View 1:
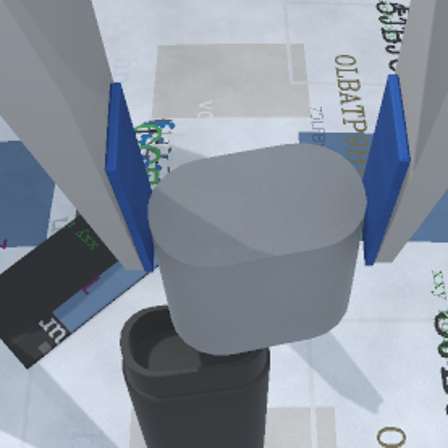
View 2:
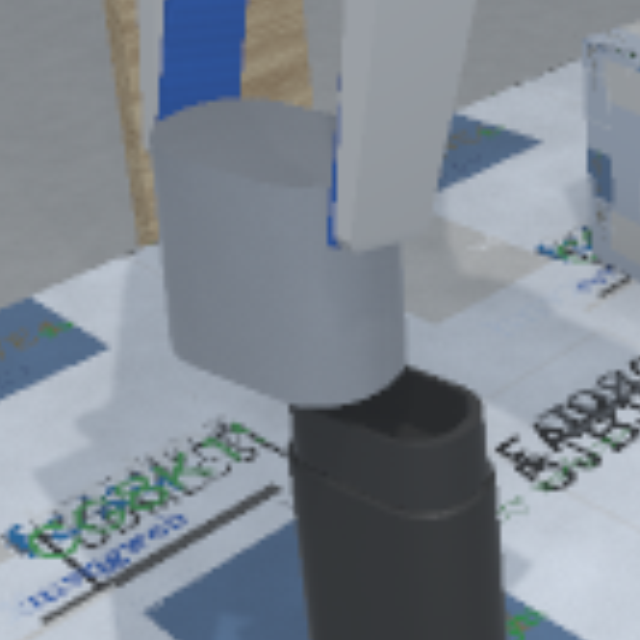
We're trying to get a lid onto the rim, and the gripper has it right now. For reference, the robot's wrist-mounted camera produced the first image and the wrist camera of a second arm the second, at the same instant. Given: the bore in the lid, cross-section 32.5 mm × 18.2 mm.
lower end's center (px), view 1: [259, 298]
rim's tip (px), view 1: [193, 335]
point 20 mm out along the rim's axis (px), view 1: [187, 284]
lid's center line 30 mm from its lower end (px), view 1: [257, 212]
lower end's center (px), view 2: [286, 347]
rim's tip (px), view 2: [382, 395]
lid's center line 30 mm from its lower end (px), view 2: [272, 159]
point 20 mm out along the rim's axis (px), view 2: [371, 270]
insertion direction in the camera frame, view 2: [0.09, 0.95, 0.30]
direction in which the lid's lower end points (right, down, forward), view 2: [0.05, 0.95, 0.31]
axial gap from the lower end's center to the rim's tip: 5 mm
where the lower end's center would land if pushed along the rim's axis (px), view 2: [289, 378]
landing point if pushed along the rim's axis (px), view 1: [259, 310]
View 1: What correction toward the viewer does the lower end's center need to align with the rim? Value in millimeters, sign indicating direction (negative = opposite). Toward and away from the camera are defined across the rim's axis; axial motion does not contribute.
+5
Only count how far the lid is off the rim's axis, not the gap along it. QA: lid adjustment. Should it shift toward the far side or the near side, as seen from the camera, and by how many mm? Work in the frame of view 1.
Near side, 5 mm
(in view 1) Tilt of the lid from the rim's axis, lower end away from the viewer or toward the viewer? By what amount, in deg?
away, 1.2 degrees
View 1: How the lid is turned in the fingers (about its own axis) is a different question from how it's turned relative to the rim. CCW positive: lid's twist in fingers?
+10.5°
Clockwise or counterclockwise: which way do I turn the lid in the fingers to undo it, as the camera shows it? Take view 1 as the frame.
clockwise
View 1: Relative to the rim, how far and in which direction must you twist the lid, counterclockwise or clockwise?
Twist it 3.4° clockwise.
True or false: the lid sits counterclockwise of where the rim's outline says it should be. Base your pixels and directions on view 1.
True.
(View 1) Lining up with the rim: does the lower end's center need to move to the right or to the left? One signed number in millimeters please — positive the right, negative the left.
-14
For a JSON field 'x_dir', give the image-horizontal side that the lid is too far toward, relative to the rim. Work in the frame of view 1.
right
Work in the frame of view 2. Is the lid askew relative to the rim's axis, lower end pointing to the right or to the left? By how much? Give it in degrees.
left, 2.1 degrees
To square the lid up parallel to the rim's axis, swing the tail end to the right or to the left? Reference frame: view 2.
left
